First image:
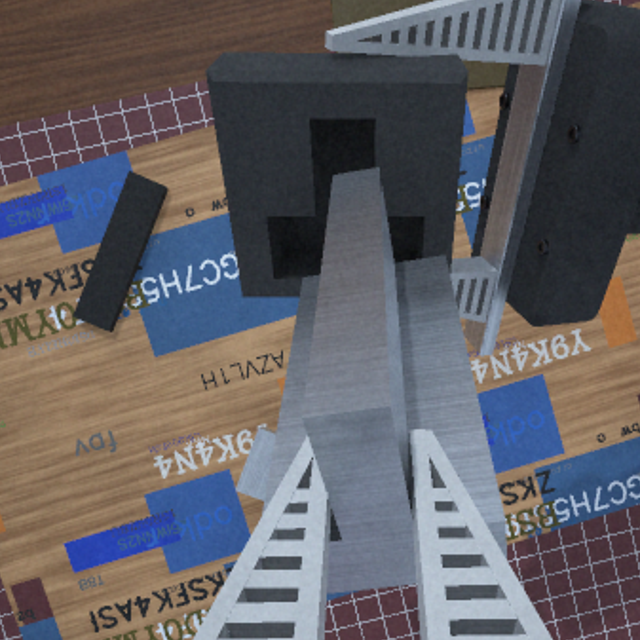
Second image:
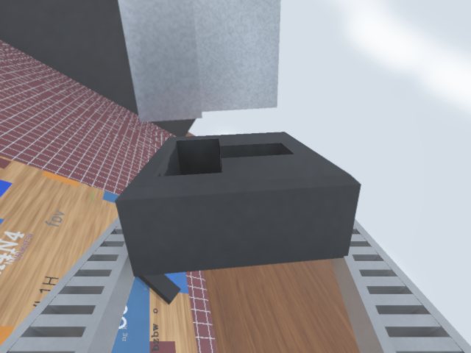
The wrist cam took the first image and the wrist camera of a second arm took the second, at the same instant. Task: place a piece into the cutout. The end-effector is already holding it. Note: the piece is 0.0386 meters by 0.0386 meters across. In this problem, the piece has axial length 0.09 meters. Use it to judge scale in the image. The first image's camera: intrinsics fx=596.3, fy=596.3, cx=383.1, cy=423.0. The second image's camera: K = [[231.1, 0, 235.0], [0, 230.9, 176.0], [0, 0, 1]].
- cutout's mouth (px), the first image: (345, 206)
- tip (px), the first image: (369, 246)
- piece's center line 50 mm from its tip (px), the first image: (370, 355)
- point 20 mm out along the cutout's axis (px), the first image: (343, 236)
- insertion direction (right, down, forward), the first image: [-0.02, -0.65, 0.76]
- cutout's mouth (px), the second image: (228, 151)
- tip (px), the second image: (212, 109)
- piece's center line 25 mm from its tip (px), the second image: (206, 14)
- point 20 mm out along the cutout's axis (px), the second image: (225, 93)
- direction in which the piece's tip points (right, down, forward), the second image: [0.03, 0.93, 0.37]
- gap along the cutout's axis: 16 mm
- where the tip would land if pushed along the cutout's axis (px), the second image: (215, 157)
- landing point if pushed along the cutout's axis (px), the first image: (369, 222)

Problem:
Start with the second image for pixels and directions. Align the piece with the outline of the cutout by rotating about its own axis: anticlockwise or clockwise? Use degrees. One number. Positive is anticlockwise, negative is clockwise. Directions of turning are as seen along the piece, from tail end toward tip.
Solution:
-10

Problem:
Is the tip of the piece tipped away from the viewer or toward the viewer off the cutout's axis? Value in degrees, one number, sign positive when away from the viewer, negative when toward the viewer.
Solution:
0

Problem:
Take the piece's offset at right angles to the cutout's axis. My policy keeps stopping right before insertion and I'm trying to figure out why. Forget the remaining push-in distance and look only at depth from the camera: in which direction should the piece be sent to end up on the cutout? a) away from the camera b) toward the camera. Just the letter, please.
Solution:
a
